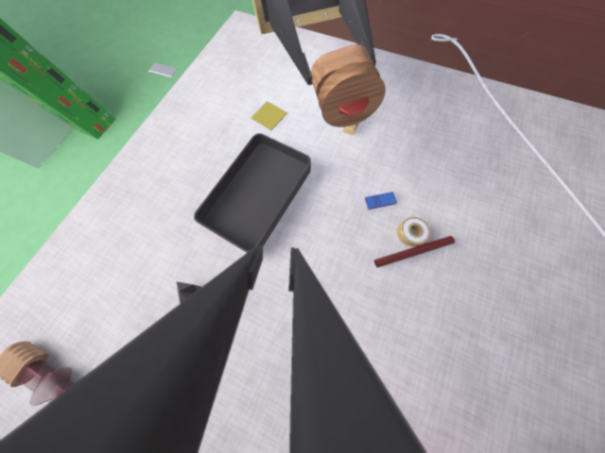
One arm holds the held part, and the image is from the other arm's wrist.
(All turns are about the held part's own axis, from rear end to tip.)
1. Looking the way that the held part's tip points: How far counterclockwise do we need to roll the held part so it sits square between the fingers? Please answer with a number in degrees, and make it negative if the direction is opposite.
5.7
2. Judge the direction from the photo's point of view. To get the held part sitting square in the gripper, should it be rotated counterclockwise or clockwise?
clockwise
